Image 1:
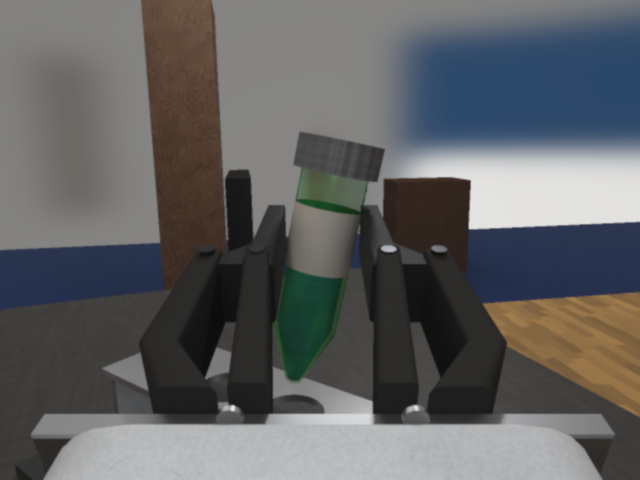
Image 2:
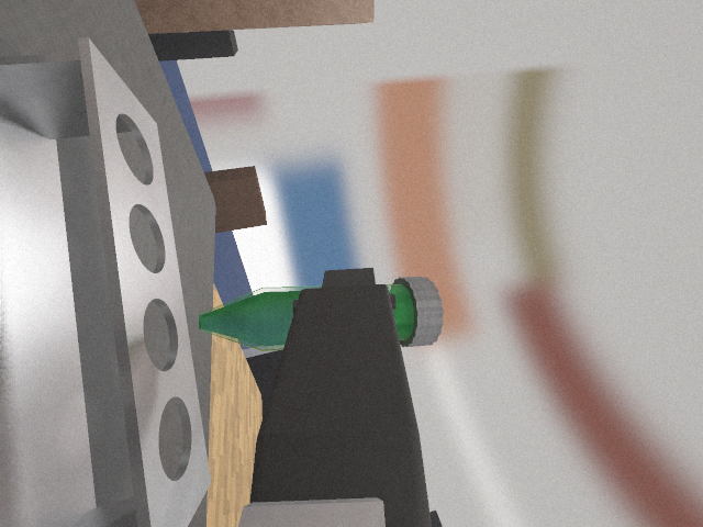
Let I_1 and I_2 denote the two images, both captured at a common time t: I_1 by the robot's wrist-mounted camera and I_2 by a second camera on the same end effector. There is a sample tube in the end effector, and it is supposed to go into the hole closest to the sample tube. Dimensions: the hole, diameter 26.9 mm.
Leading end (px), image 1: [293, 379]
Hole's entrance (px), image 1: [291, 411]
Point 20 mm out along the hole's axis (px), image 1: [290, 366]
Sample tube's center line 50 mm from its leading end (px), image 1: [317, 262]
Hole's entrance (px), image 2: [162, 334]
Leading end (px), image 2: [200, 322]
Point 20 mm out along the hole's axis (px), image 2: [218, 322]
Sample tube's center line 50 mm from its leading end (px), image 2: [326, 315]
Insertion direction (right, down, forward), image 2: [-0.97, 0.19, -0.18]
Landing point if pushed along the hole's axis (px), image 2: [166, 329]
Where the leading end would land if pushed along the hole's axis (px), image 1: [293, 406]
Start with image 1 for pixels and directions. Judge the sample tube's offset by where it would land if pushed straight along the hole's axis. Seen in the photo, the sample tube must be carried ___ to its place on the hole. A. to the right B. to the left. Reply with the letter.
B
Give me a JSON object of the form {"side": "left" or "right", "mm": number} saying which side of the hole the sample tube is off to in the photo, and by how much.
{"side": "right", "mm": 1.1}
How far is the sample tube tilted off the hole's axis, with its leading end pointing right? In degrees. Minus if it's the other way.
-12
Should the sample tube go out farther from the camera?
No
